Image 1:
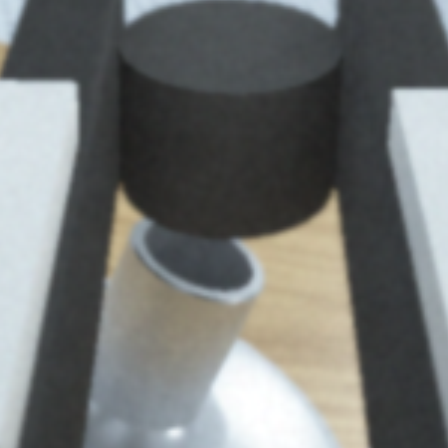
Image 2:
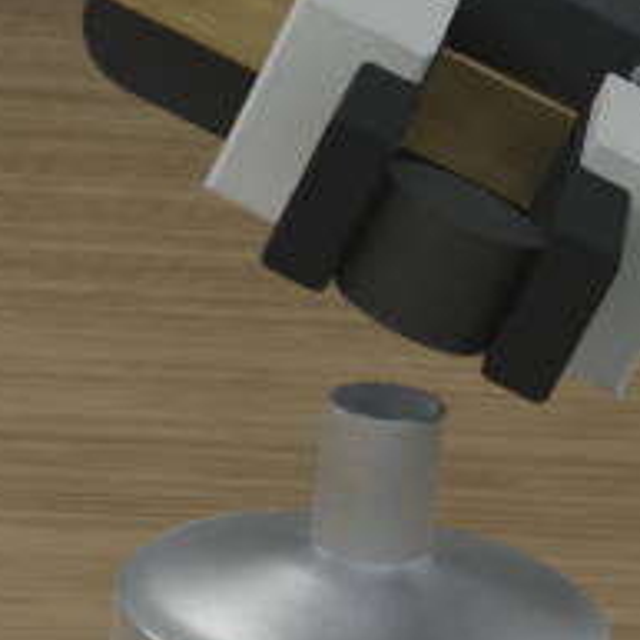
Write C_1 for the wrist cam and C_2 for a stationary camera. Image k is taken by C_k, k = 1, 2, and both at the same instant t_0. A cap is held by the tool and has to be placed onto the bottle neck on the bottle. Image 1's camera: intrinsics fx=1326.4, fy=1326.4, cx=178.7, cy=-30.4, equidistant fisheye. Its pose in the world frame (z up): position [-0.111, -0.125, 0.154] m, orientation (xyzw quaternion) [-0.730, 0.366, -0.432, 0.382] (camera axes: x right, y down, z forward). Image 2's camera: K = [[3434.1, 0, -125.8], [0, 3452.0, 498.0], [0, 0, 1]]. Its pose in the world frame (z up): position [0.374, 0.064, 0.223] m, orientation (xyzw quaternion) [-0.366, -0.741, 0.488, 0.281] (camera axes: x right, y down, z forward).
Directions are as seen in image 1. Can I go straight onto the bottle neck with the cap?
Not yet. Swing the cap's rear end 19.2° to the right and 6.3° away from the viewer, pivoting on its leading end. Move the cap 3.3 mm away from the viewer. Then push it straight on.
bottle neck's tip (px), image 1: (199, 254)
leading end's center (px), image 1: (227, 183)
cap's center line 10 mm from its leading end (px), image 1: (229, 92)
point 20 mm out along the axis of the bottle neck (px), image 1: (272, 93)
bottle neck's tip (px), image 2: (386, 401)
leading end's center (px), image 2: (408, 312)
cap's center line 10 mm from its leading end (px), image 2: (445, 242)
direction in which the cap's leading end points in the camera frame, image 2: [-0.40, 0.83, 0.39]
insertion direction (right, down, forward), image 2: [-0.06, 0.93, 0.37]
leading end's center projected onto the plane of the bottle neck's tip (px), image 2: (398, 395)
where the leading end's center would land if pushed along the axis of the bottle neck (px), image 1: (188, 267)
